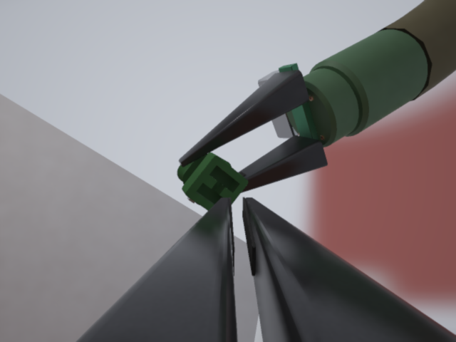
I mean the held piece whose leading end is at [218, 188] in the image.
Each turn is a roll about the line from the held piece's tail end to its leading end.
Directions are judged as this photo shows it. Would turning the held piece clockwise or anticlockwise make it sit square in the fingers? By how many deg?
clockwise, 24.0°

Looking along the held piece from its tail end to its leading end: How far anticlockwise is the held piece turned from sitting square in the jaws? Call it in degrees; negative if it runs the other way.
-24.0

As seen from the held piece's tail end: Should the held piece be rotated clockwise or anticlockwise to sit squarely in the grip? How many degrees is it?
anticlockwise, 24.0°

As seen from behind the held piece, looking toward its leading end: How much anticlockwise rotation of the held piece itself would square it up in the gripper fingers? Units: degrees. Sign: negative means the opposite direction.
24.0
